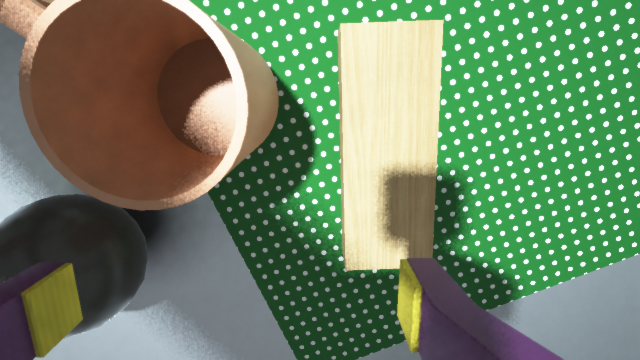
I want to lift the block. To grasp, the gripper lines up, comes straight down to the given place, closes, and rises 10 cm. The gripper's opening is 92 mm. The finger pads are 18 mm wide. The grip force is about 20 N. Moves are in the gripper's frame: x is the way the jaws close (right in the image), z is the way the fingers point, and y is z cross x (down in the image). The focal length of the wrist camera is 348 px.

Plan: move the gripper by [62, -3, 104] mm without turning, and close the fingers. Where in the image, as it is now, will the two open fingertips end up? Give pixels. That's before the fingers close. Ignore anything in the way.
[304, 186] and [463, 184]

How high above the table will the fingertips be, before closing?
15 mm

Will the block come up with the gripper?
Yes
